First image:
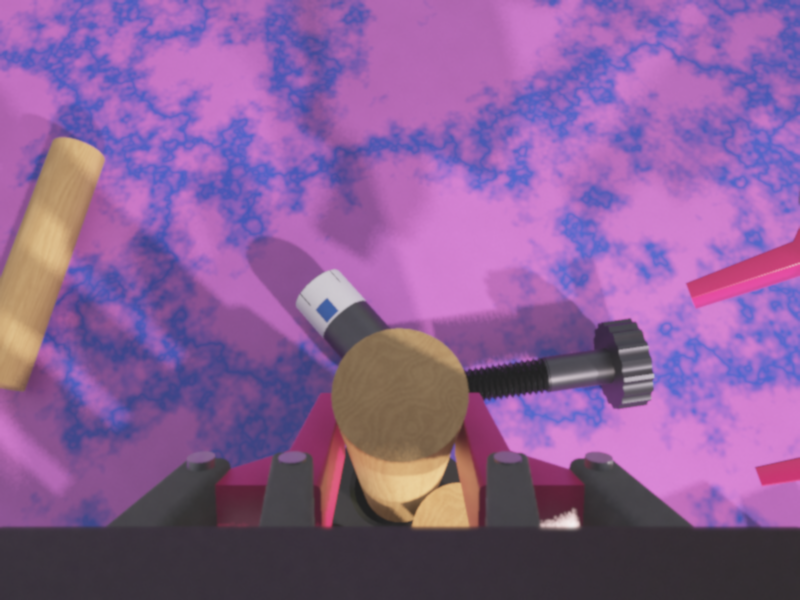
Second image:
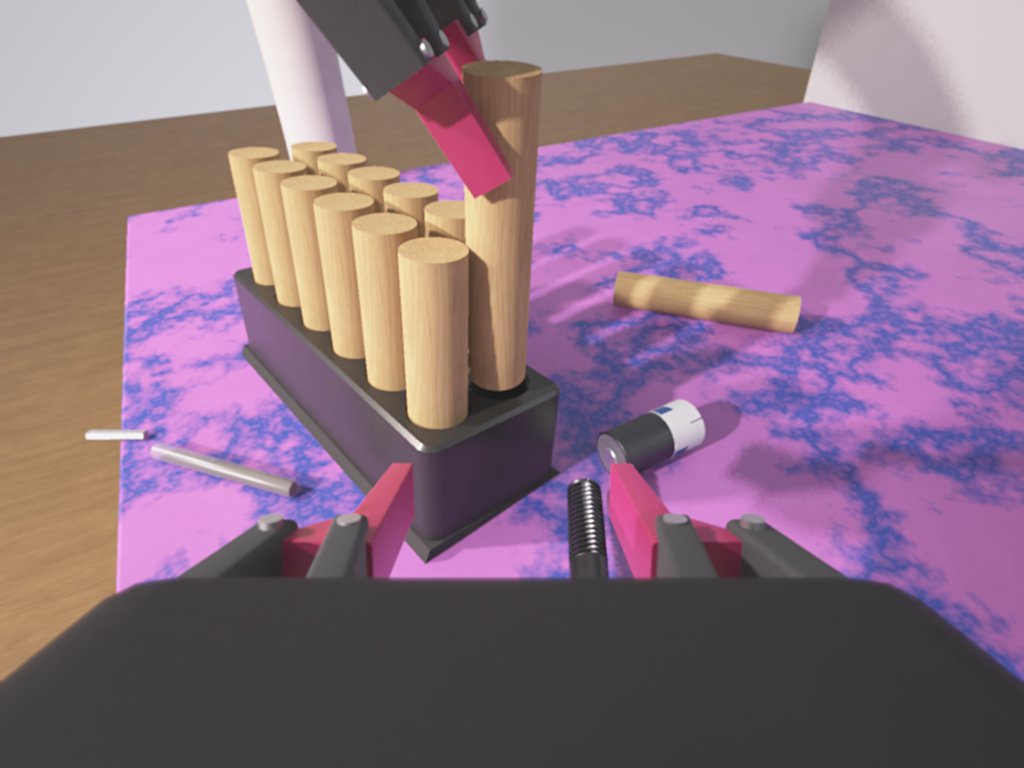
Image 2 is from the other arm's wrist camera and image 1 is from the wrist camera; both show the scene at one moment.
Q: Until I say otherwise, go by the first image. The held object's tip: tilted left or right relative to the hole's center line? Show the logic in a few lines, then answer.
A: Tip at (399, 484)
50 mm back along its center line: (399, 459)
If it were straight, that would be at (382, 460)
The difference has a component of 17.4 px right
At about 3.5 px/mm, that's 17.4 / 3.5 = 5.0 mm
Its back end leans asin(5.0 / 50) = 6° that way, so its tip points left
Final answer: left
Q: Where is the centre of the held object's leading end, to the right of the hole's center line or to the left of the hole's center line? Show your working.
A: Tip at (399, 484), hole at (388, 486)
Gap along the axis ≈ 8.3 mm
Pushed straight in, it lands at (402, 487)
Its miss has a component of 13.4 px right
Scale that way ≈ 2.74 px/mm
Offset = 13.4 / 2.74 = 4.9 mm
Final answer: right
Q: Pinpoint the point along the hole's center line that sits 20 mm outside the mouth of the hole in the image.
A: (382, 478)
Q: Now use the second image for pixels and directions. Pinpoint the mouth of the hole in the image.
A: (499, 381)
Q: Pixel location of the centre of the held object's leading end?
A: (497, 372)
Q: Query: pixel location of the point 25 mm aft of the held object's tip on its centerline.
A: (497, 325)
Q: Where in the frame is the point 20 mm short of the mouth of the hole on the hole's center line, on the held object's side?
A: (500, 344)
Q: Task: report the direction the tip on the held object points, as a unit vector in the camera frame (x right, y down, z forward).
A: [-0.03, 0.77, 0.64]
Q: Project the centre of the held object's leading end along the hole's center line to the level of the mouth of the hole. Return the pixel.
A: (496, 387)
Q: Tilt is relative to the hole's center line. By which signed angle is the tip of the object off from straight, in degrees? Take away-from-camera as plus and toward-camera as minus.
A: +6°
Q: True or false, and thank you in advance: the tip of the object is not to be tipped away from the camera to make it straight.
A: True
